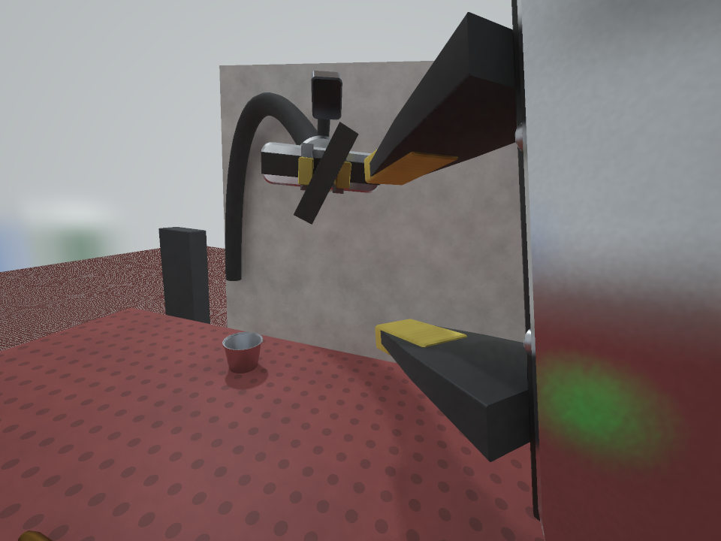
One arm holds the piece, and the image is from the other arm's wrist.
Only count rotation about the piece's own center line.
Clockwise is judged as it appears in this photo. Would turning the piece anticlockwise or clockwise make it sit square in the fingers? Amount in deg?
24.3° anticlockwise
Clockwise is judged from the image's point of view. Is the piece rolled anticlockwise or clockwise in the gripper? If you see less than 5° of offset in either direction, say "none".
clockwise
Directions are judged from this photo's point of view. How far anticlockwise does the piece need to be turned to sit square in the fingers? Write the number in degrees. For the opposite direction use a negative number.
24.3
